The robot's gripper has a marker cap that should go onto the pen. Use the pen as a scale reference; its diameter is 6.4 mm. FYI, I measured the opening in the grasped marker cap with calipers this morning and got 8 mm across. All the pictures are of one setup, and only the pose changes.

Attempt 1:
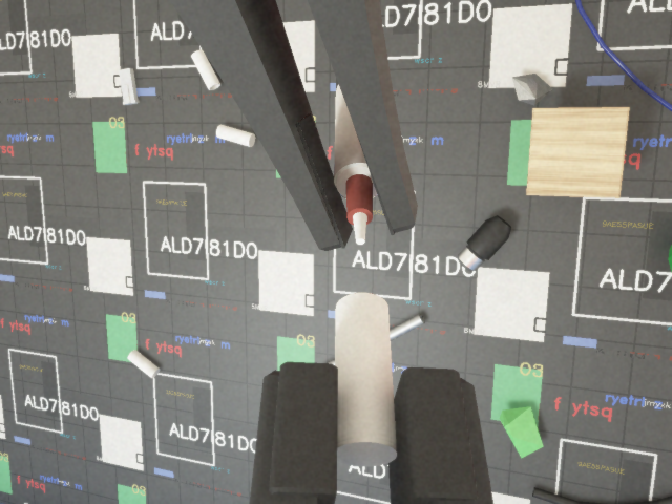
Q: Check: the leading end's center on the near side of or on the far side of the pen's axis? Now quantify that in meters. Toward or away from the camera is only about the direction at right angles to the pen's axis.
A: 0.000 m
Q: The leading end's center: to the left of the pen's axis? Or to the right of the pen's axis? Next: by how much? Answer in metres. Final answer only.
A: 0.000 m
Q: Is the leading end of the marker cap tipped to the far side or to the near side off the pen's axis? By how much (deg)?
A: 0 degrees

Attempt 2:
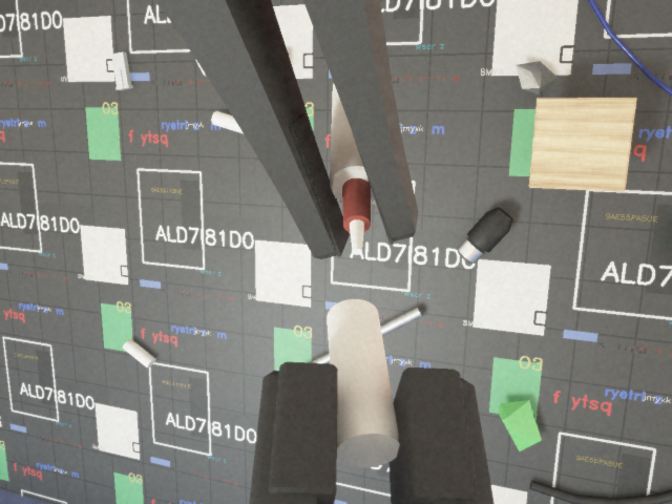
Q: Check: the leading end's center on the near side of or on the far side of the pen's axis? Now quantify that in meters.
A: far side, 0.006 m
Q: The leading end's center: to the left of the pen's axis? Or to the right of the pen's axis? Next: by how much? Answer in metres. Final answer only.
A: left, 0.001 m
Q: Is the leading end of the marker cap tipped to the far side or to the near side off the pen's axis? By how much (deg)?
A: far side, 9 degrees

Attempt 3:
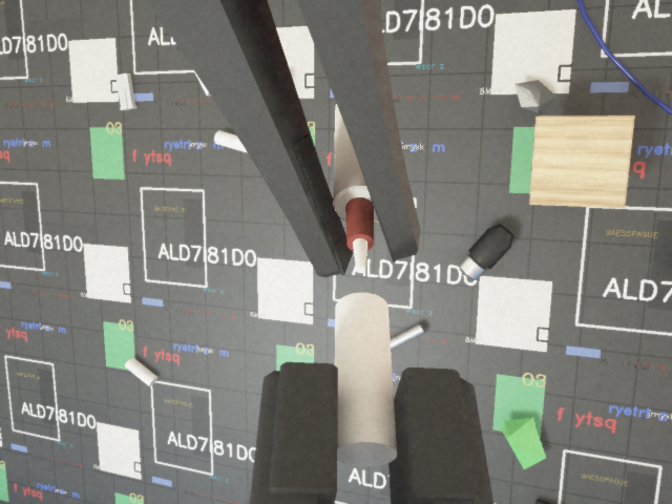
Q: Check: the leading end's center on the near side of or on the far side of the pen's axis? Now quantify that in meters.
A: 0.000 m
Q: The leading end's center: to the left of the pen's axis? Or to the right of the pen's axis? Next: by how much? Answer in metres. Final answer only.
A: 0.000 m
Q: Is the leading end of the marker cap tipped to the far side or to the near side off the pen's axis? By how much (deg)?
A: 0 degrees

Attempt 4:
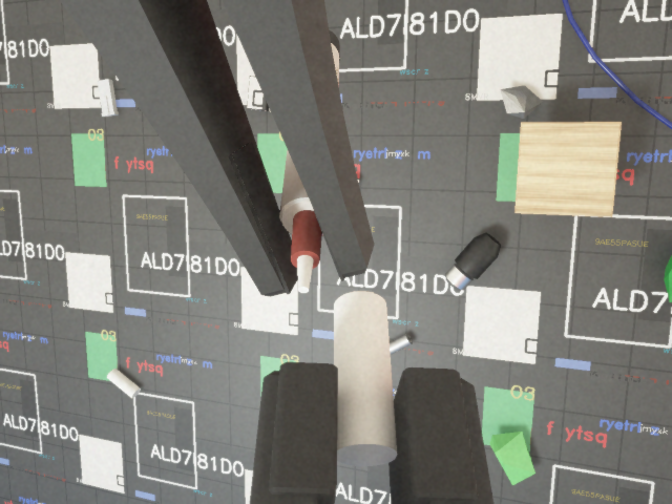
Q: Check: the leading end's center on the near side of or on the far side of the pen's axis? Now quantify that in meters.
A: far side, 0.004 m
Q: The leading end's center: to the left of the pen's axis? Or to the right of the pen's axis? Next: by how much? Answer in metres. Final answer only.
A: right, 0.011 m
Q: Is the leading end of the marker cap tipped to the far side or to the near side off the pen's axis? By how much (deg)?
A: near side, 3 degrees

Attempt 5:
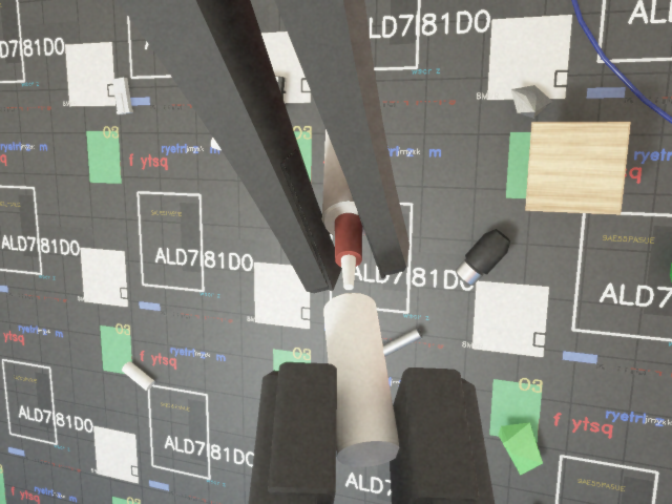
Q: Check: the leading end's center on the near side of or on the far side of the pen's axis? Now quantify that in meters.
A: near side, 0.002 m
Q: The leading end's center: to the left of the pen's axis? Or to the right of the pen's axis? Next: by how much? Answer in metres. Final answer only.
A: 0.000 m
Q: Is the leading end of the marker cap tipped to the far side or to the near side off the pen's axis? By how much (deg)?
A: 0 degrees

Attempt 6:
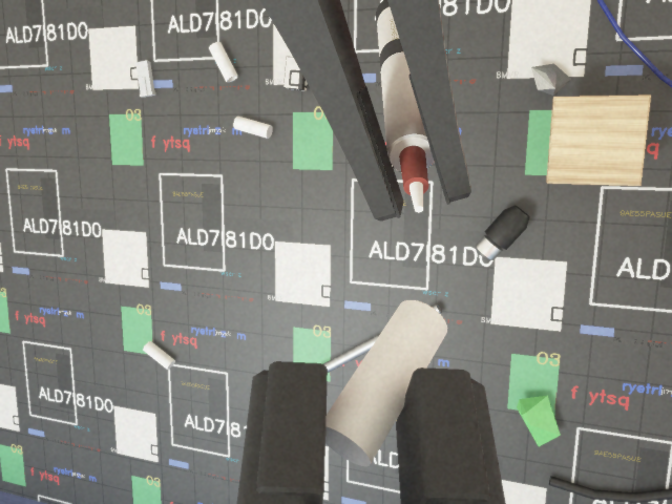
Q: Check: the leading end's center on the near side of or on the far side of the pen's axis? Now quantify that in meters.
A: far side, 0.002 m
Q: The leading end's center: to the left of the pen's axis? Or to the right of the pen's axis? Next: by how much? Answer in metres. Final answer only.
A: left, 0.002 m
